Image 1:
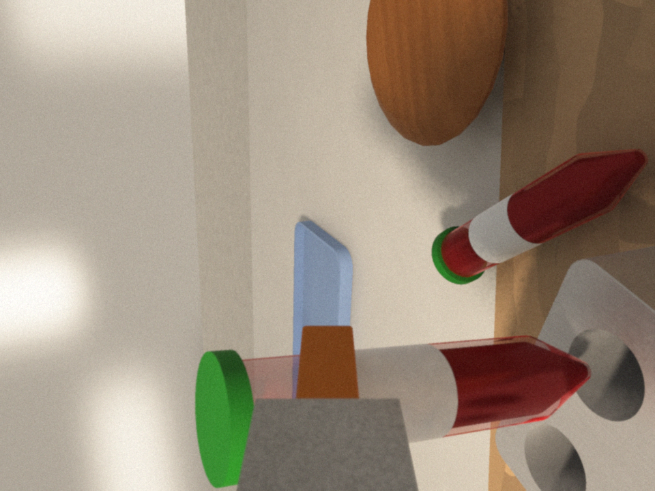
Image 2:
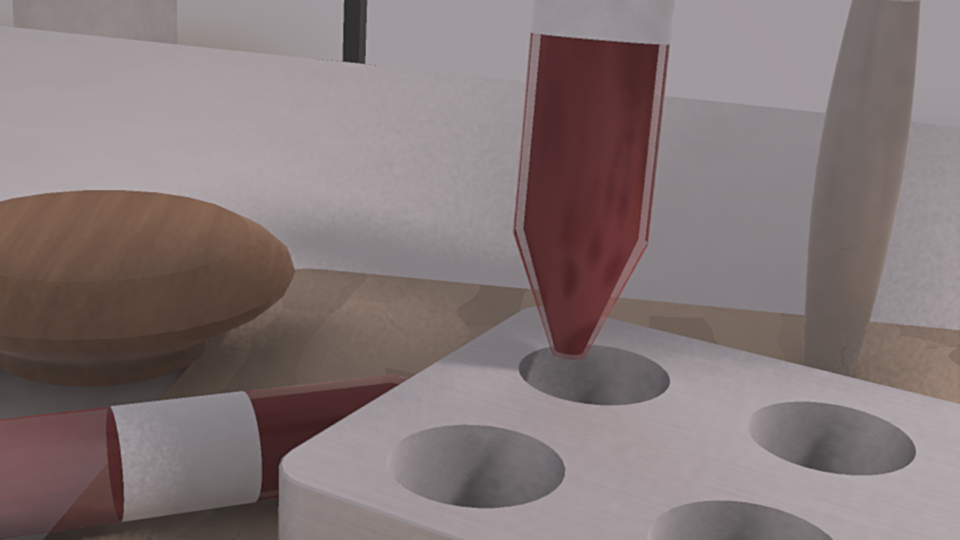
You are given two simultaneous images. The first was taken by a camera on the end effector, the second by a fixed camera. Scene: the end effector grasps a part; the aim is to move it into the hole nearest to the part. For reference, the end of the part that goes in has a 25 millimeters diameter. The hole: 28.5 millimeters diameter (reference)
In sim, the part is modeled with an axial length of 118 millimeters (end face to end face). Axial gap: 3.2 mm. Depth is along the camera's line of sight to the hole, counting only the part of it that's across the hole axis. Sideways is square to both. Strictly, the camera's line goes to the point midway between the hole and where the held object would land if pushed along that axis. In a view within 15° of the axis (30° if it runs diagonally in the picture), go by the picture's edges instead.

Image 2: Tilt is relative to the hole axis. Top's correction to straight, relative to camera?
8° toward the camera.
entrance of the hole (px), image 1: (603, 374)
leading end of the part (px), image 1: (582, 370)
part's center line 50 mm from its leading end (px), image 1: (454, 387)
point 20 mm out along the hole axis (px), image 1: (554, 389)
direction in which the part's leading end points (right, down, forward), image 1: [0.90, 0.00, 0.44]
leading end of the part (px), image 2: (568, 355)
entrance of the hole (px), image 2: (594, 373)
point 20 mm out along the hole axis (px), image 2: (603, 272)
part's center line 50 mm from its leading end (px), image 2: (595, 86)
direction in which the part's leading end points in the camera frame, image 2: [-0.08, 0.98, 0.20]
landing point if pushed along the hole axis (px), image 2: (567, 370)
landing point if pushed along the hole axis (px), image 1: (590, 368)
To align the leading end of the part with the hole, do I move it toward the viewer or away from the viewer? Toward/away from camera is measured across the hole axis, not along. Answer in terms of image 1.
toward
